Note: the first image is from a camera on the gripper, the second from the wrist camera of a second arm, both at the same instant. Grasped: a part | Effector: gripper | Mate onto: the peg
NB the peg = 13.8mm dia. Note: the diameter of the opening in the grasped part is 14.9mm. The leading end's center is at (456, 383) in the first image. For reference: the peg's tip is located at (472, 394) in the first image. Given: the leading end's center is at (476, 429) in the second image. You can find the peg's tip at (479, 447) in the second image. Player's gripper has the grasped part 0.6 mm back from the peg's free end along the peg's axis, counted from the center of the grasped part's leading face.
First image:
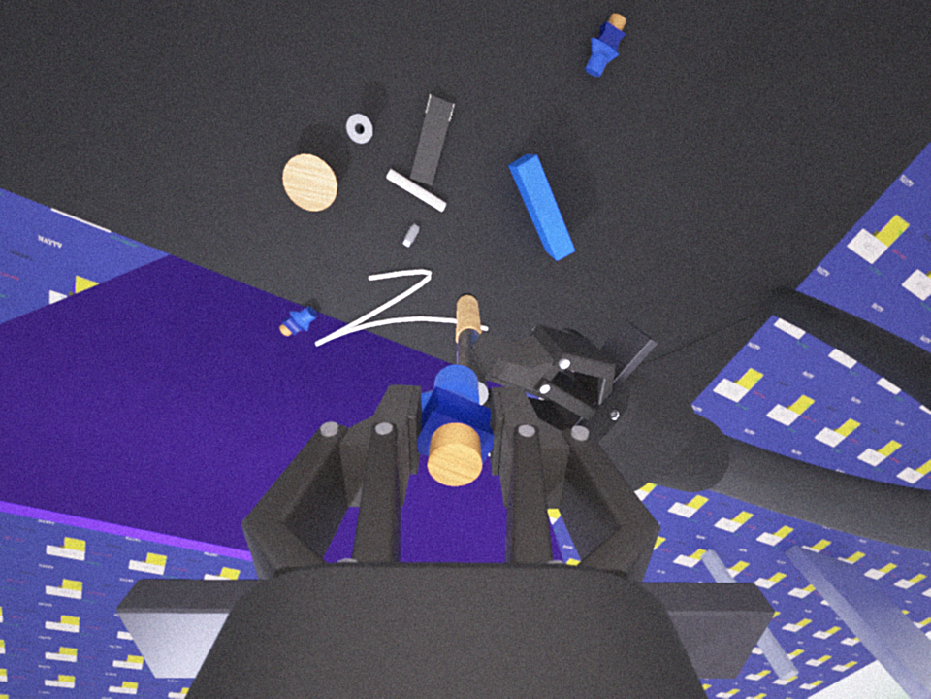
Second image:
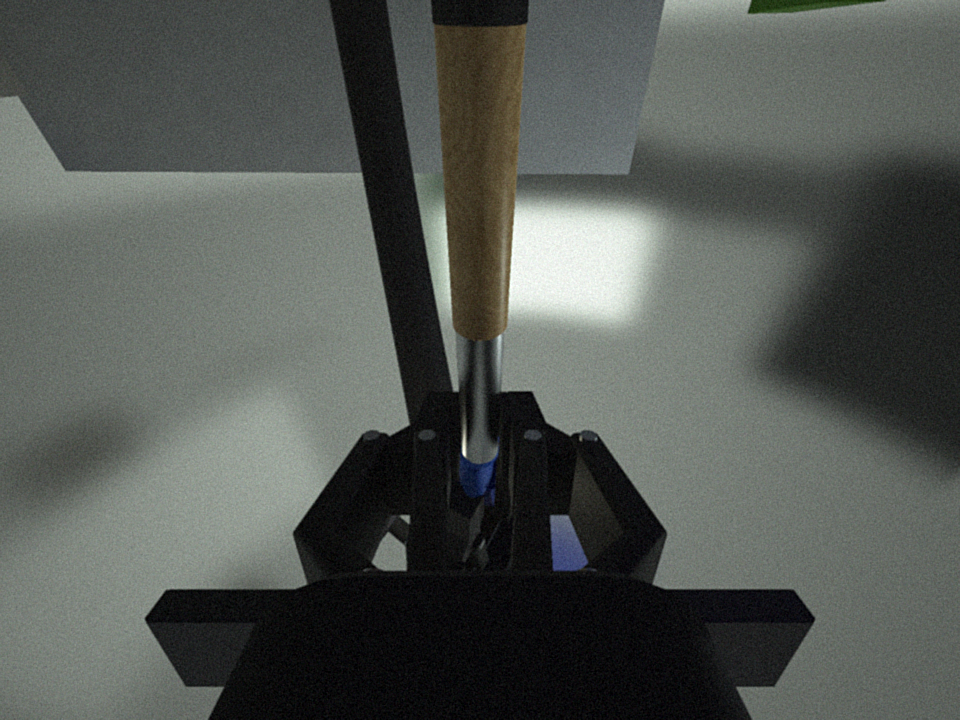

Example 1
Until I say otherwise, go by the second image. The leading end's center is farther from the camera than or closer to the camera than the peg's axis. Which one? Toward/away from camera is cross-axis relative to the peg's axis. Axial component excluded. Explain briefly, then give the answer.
The second image: leading end at (476, 429), peg at (479, 447)
The first image: leading end at (456, 383), peg at (472, 394)
Let g be the gap along the axis, d the offset away from the second image's camera, and s the offset to the right in the second image
s ≈ -1.3 mm
In the second image it looks -6.9 mm out along the axis: 0.55 g - 0.84 d - 0.01 s = -6.9
In the first image it looks -6.3 mm across the axis (right is positive): -0.82 d - 0.57 s = -6.3
Solving: g = 0.5 mm, d = 8.6 mm
So: farther
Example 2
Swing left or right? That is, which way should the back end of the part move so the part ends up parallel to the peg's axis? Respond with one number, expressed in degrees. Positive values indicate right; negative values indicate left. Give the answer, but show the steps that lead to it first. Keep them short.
Leading end at (476, 429)
30 mm back along its center line: (476, 469)
If it were straight, that would be at (476, 469)
The difference has a component of 0.0 px left
At about 2.22 px/mm, that's 0.0 / 2.22 = 0.0 mm
Its back end leans asin(0.0 / 30) = 0° that way
So: 0
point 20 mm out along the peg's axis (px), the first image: (473, 422)
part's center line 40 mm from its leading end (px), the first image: (455, 445)
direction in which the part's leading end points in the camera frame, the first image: [-0.01, -0.42, 0.91]
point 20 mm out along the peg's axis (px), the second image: (479, 474)
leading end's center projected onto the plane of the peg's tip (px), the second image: (476, 429)
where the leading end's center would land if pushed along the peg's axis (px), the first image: (456, 383)
